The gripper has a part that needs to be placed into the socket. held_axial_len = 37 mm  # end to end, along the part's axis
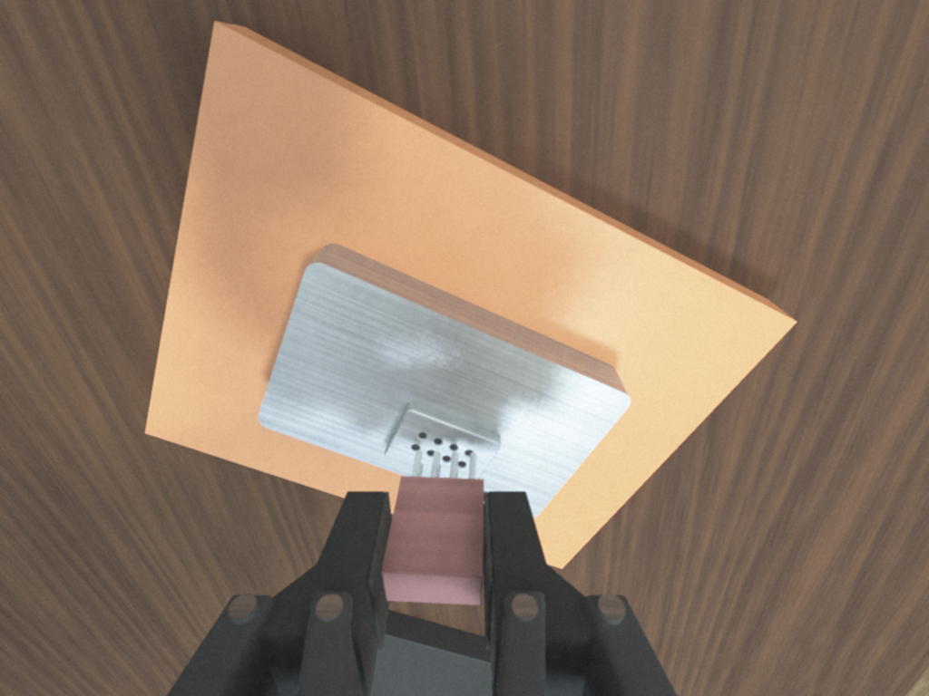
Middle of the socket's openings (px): [442, 450]
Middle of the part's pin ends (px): [446, 460]
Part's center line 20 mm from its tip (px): [439, 521]
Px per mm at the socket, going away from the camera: 2.5
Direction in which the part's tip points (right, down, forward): [0.05, -0.56, 0.83]
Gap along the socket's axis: 7 mm
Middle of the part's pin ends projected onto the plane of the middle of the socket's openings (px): [447, 442]

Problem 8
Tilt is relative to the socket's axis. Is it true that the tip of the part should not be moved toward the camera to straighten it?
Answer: Yes

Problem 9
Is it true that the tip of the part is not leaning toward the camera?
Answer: No

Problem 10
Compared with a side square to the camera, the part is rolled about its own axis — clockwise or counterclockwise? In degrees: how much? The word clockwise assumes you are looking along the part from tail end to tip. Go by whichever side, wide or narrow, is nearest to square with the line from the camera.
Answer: 6 degrees counterclockwise

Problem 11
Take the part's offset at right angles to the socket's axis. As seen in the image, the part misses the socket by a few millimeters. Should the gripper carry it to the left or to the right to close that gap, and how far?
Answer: To the left, 1 mm

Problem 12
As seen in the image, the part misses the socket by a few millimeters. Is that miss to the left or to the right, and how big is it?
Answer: To the right, 1 mm

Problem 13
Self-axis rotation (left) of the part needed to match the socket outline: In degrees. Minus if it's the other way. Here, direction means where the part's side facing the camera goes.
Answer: -26

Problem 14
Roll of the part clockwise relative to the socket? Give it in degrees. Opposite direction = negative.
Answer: -26

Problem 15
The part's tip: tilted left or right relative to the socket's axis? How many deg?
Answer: 2 degrees right

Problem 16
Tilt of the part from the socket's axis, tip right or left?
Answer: Right

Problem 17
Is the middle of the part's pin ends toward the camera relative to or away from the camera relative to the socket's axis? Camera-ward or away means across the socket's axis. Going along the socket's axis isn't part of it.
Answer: Toward
